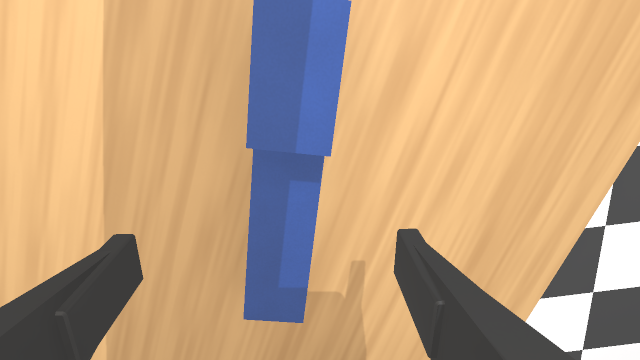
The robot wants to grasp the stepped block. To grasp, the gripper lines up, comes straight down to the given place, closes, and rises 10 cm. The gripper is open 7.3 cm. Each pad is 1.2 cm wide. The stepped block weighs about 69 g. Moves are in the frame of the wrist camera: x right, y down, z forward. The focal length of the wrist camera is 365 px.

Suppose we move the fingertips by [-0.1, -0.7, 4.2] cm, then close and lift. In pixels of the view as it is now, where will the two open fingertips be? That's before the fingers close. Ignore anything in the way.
[188, 217] and [370, 214]

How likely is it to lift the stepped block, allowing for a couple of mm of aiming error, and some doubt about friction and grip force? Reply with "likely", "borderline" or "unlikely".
likely
